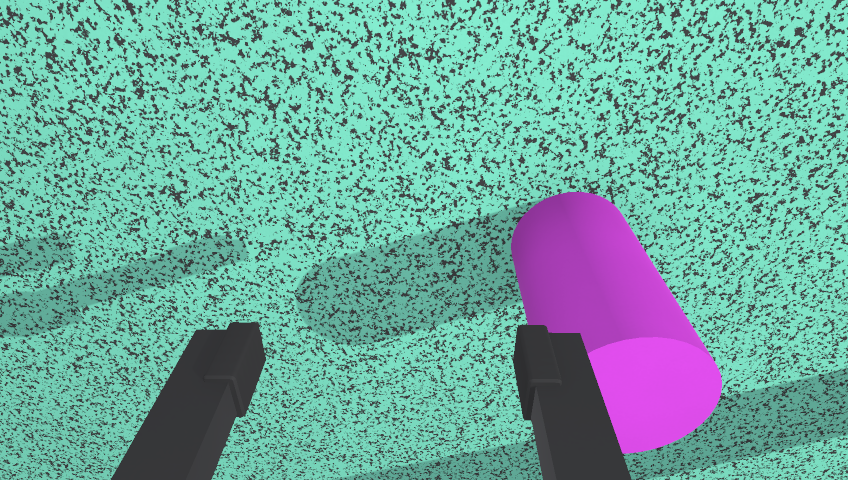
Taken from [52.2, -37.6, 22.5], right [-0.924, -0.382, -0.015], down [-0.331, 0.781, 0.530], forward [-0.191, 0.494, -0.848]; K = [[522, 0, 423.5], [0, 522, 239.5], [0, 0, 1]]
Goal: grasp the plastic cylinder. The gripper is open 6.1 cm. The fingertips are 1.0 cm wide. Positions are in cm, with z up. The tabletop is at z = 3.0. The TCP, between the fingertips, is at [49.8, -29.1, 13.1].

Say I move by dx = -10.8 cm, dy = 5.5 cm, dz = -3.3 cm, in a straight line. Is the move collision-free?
No.

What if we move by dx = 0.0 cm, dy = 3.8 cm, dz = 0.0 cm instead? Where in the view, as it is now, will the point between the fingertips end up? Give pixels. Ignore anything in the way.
[340, 436]

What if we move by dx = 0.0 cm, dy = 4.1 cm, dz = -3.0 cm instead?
[351, 364]
